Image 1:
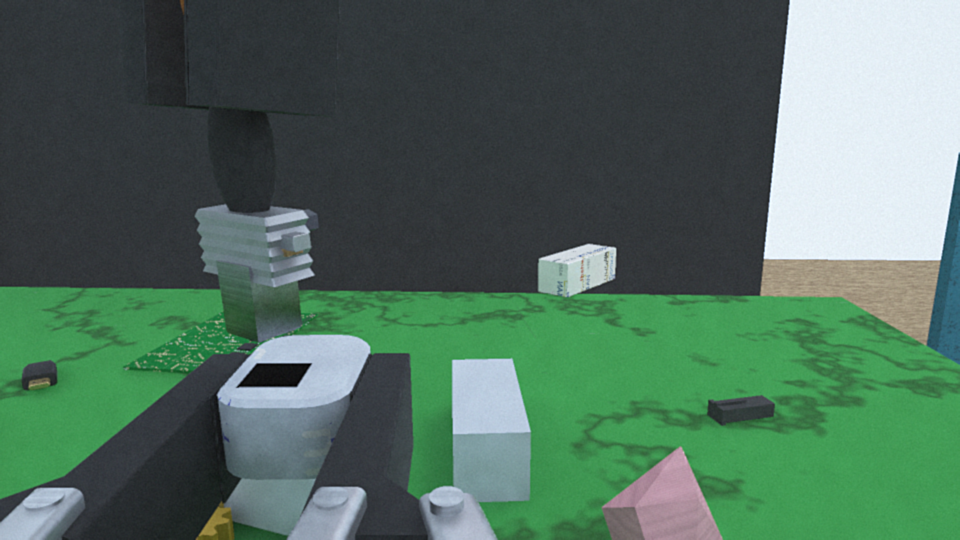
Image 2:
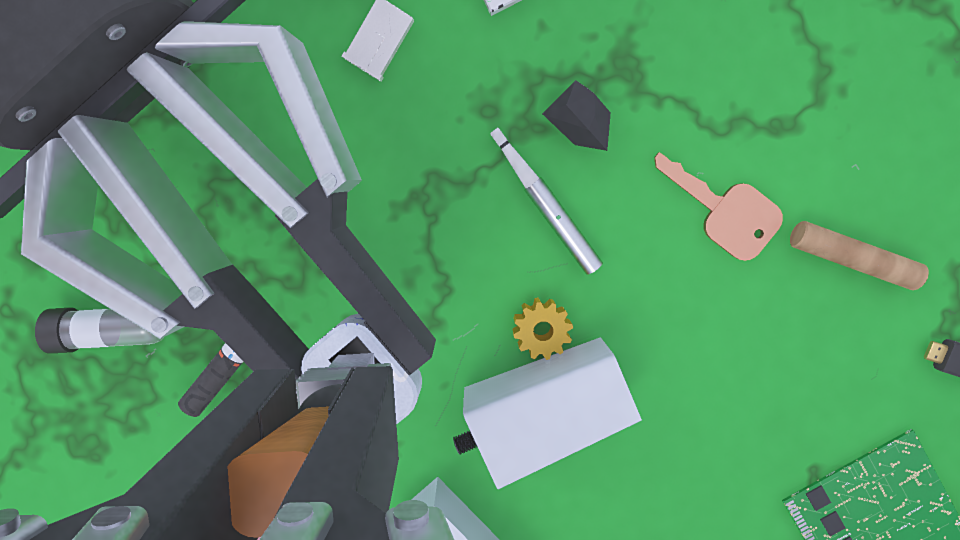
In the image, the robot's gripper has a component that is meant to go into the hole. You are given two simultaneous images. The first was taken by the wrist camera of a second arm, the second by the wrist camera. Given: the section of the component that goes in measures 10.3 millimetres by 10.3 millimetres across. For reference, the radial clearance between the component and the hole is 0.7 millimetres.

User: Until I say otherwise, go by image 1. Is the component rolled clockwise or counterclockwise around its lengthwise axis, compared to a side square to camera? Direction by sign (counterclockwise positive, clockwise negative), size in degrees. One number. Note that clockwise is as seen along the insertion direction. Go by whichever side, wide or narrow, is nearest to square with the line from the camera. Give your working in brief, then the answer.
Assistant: Across its tip, its midline runs from (243, 337) to (285, 322)
Square to the camera, that would run from (238, 334) to (290, 326)
So it's rolled about 34° counterclockwise
So: 34

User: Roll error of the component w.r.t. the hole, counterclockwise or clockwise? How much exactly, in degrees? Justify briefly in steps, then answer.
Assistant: Across its tip, its midline runs from (243, 337) to (285, 322)
Matched to the hole, that would run from (256, 339) to (272, 321)
So it's rolled about 36° clockwise
So: 36 deg clockwise

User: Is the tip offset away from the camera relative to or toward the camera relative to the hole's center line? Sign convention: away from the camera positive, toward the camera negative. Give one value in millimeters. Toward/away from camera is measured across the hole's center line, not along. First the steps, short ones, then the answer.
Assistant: Image 1: tip at (265, 330), hole at (275, 374)
Image 2: tip at (357, 370), hole at (355, 362)
Let g be the gap along the axis, d the offset away from image 1's camera, and s the offset to the right in image 1
s ≈ -1.2 mm
In image 1 it looks 9.0 mm out along the axis: 0.92 g + 0.39 d = 9.0
In image 2 it looks 2.1 mm across the axis (right is positive): 0.99 d + 0.11 s = 2.1
Solving: g = 8.8 mm, d = 2.3 mm
So: 2.3

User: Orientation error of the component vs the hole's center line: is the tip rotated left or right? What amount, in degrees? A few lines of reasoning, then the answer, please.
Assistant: Tip at (265, 330)
30 mm back along its center line: (245, 179)
If it were straight, that would be at (249, 179)
The difference has a component of 4.2 px left
At about 5.66 px/mm, that's 4.2 / 5.66 = 0.7 mm
Its rear end leans asin(0.7 / 30) = 1° that way, so its tip points right
So: 1 deg right

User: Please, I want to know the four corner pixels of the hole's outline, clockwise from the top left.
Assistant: (256, 363), (312, 362), (296, 387), (235, 387)

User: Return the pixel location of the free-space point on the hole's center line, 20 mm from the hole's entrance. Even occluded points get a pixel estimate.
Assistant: (266, 278)

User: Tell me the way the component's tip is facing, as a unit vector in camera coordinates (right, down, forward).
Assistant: [0.03, 0.96, 0.26]

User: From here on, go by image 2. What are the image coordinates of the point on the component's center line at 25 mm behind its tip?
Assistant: (340, 396)

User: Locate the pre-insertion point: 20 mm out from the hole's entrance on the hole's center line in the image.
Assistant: (340, 381)

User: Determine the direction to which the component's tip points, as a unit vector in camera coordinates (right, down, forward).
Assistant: [-0.01, -0.11, 0.99]

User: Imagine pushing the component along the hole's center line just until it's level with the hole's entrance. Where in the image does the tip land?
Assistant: (363, 362)

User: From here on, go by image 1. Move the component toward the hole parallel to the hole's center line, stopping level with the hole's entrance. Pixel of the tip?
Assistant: (269, 371)

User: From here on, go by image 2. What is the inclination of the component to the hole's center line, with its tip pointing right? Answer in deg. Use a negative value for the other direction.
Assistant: -1

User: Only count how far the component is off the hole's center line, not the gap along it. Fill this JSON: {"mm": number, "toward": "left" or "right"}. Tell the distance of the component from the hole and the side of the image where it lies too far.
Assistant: {"mm": 2.6, "toward": "right"}

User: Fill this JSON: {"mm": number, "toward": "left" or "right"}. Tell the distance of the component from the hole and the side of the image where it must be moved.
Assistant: {"mm": 2.6, "toward": "left"}
